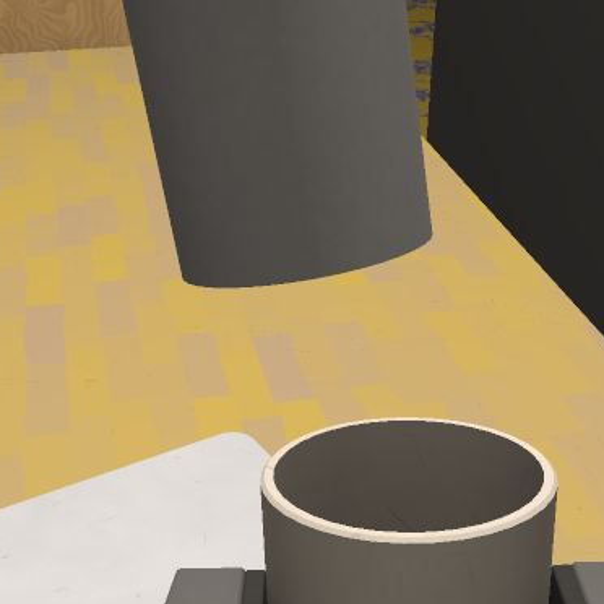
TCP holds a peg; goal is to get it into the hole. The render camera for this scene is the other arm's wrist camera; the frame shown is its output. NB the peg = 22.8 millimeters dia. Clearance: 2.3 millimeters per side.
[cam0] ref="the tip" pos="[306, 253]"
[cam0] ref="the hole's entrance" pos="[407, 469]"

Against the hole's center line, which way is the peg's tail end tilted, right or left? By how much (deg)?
Left, 8°

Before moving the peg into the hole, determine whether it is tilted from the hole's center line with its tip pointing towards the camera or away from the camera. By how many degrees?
Towards, 1°

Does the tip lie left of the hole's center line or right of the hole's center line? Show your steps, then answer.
Tip at [306, 253], hole at [407, 469]
Gap along the axis ≈ 23.0 mm
Pushed straight in, it lands at [314, 483]
Its miss has a component of 93.0 px left
Scale that way ≈ 9.91 px/mm
Offset = 93.0 / 9.91 = 9.4 mm
So: Left

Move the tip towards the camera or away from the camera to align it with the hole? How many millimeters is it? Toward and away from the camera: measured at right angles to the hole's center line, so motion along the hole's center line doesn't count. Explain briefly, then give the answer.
Tip at [306, 253], hole at [407, 469]
Gap along the axis ≈ 23.0 mm
Pushed straight in, it lands at [314, 483]
Its miss has a component of 12.7 px towards the camera
Scale that way ≈ 4.14 px/mm
Offset = 12.7 / 4.14 = 3.1 mm
So: Away, 3.1 mm
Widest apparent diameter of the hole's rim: 270 px
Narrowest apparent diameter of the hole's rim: 112 px
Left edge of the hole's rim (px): [273, 471]
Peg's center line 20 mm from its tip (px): [266, 12]
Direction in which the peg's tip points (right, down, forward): [0.17, 0.90, 0.39]
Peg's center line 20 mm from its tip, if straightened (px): [297, 9]
